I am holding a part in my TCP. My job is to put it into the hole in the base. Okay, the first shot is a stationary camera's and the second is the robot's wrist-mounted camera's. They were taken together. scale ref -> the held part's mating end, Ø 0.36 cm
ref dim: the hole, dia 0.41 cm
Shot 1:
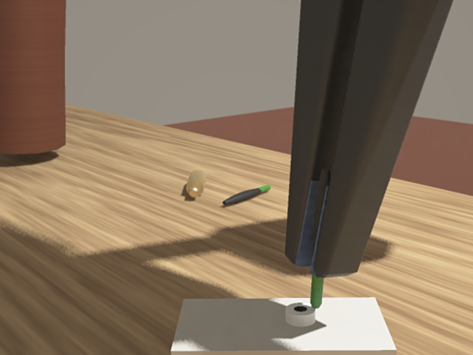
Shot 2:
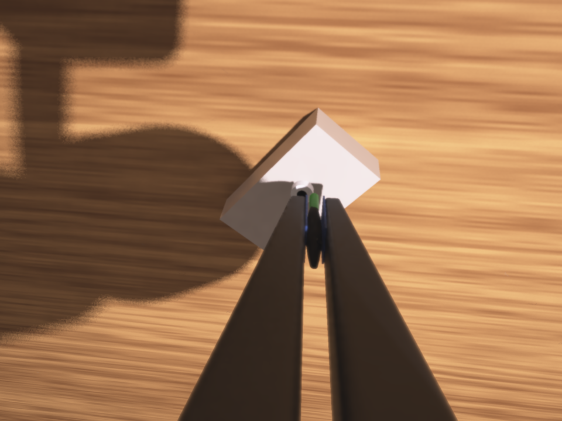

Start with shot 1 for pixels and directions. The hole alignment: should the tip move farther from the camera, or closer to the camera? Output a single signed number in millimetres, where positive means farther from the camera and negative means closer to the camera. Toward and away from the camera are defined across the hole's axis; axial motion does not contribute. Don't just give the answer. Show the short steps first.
Shot 1: tip at [315, 307], hole at [300, 308]
Shot 2: tip at [314, 195], hole at [301, 194]
Let g be the gap along the axis, d the offset away from shot 1's camera, and s the offset to the right in shot 1
s ≈ 4.5 mm
In shot 1 it looks 0.6 mm out along the axis: 0.9 g + 0.43 d - 0.01 s = 0.6
In shot 2 it looks -0.4 mm out along the axis: 0.57 g - 0.53 d - 0.63 s = -0.4
Solving: g = 1.9 mm, d = -2.5 mm
=> 2.5

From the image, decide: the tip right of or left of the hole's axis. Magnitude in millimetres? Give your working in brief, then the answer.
Tip at [315, 307], hole at [300, 308]
Gap along the axis ≈ 1.9 mm
Pushed straight in, it lands at [315, 313]
Its miss has a component of 15.1 px right
Scale that way ≈ 3.38 px/mm
Offset = 15.1 / 3.38 = 4.5 mm
=> 4.5 mm right

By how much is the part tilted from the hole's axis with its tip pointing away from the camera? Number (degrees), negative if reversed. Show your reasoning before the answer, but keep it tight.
Tip at [315, 307]
30 mm back along its center line: [323, 210]
If it were straight, that would be at [316, 209]
The difference has a component of 0.3 px closer to the camera
At about 1.03 px/mm, that's 0.3 / 1.03 = 0.3 mm
Its tail end leans asin(0.3 / 30) = 1° that way, so its tip points farther from the camera
=> 1

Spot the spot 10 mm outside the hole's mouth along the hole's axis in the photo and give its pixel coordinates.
[300, 277]

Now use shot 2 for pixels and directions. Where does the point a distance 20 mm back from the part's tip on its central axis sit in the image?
[313, 225]

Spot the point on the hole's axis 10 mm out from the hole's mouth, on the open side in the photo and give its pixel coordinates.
[299, 209]

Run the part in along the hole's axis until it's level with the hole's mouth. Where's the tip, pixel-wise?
[314, 192]

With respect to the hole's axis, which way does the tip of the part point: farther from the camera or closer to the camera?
farther

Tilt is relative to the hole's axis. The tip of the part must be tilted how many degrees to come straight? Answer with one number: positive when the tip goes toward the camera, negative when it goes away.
+2°
